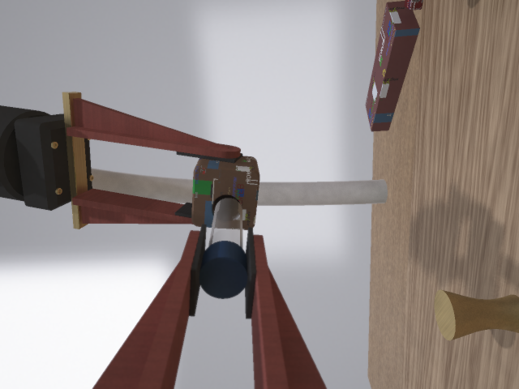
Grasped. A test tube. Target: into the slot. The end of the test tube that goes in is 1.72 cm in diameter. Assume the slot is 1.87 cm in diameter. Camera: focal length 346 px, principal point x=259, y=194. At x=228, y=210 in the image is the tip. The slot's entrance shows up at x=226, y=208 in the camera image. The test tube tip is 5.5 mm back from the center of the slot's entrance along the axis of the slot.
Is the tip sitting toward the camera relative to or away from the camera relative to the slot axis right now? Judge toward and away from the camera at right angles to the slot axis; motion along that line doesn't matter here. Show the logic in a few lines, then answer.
Tip at x=228, y=210, slot at x=226, y=208
Gap along the axis ≈ 5.5 mm
Pushed straight in, it lands at x=228, y=206
Its miss has a component of 2.1 px toward the camera
Scale that way ≈ 1.44 px/mm
Offset = 2.1 / 1.44 = 1.5 mm
=> Toward
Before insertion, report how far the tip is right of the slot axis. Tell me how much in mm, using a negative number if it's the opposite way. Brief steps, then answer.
Tip at x=228, y=210, slot at x=226, y=208
Gap along the axis ≈ 5.5 mm
Pushed straight in, it lands at x=228, y=206
Its miss has a component of 1.9 px right
Scale that way ≈ 1.56 px/mm
Offset = 1.9 / 1.56 = 1.2 mm
=> 1.2
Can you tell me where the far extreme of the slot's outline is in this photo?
x=225, y=222
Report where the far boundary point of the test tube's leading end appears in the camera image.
x=227, y=221
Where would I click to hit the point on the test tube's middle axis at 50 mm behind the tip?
x=225, y=248
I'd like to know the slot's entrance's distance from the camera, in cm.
22.5 cm
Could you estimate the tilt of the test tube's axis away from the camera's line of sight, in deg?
22°
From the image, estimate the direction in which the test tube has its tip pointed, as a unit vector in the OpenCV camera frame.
[-0.05, -0.34, 0.94]
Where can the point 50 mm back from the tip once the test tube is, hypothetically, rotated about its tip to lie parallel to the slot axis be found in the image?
x=225, y=248
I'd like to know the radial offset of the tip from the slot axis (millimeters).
1.9 mm
